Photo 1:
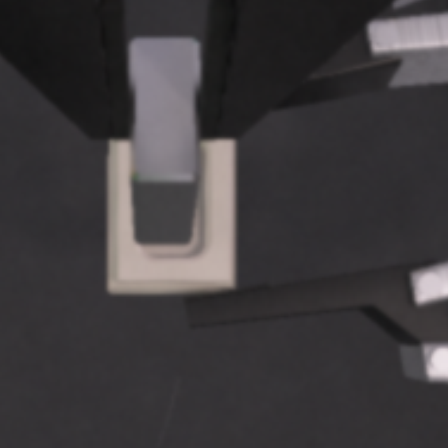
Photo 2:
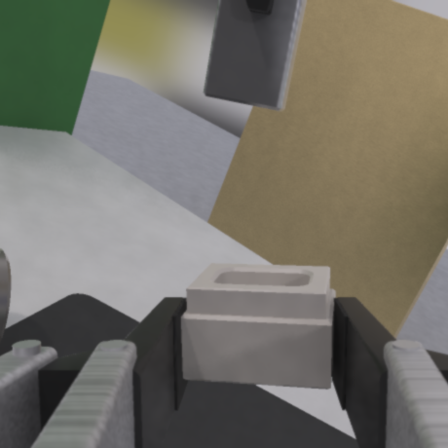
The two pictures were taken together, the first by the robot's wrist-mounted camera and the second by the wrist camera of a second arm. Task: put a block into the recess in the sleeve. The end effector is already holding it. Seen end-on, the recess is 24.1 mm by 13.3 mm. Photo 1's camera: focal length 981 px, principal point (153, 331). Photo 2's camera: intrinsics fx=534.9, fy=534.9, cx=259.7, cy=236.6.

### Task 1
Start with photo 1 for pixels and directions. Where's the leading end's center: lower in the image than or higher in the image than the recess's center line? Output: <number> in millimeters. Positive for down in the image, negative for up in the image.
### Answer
4
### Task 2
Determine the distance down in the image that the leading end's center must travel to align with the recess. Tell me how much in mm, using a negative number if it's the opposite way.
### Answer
-4
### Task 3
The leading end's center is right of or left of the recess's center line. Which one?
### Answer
left
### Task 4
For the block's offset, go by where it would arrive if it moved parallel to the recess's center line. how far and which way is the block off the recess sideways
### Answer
3 mm left
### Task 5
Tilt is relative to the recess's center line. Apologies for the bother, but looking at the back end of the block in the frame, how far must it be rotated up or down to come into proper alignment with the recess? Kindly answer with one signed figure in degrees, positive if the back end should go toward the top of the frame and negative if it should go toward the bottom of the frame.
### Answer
-12°
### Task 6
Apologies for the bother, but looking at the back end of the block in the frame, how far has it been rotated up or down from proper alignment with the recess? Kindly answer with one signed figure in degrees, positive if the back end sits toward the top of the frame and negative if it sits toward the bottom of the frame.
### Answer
+12°
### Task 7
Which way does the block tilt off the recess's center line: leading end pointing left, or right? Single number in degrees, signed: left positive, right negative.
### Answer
-1
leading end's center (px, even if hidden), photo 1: (162, 185)
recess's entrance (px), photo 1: (173, 196)
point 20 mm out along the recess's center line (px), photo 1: (177, 180)
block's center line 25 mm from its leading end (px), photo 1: (164, 115)
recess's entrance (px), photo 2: (262, 276)
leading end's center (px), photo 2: (244, 104)
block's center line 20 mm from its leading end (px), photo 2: (259, 19)
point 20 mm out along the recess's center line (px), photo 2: (261, 198)
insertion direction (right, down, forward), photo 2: [0.02, 0.98, 0.22]
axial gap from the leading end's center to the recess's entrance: 43 mm
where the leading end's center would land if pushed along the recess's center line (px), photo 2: (247, 272)
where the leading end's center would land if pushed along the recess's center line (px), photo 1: (156, 219)
